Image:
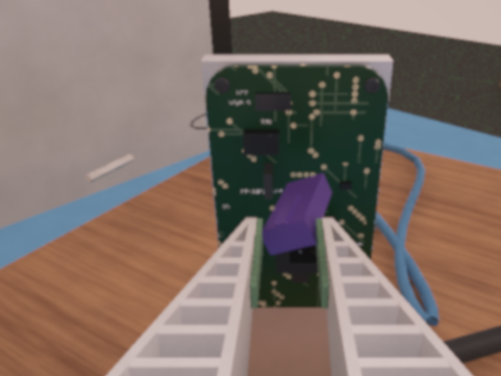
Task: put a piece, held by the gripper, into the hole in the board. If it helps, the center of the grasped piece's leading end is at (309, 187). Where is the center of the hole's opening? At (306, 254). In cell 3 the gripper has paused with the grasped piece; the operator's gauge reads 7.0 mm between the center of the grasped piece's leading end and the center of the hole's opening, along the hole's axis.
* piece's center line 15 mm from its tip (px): (298, 214)
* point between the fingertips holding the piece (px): (289, 228)
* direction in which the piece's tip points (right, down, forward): [0.24, -0.52, 0.82]
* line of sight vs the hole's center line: 36°
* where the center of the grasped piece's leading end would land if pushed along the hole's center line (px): (309, 176)
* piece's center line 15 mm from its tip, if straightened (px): (311, 214)
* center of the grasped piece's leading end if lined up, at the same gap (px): (307, 267)
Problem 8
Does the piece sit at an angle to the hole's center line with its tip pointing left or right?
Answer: right
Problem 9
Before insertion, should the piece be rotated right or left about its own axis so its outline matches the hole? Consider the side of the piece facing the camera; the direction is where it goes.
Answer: right
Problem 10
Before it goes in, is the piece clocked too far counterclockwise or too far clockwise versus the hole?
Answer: counterclockwise
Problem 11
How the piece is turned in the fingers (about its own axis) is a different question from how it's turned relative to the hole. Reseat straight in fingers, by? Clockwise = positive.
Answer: +25°
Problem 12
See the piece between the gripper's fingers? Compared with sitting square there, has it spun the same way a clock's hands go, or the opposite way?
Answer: It has spun the opposite way to a clock's hands, by 25°.
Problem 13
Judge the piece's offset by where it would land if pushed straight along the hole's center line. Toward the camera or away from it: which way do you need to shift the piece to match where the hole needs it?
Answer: Away
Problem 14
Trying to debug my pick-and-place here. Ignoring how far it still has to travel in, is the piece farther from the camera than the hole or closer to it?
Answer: Closer
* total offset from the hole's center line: 29 mm
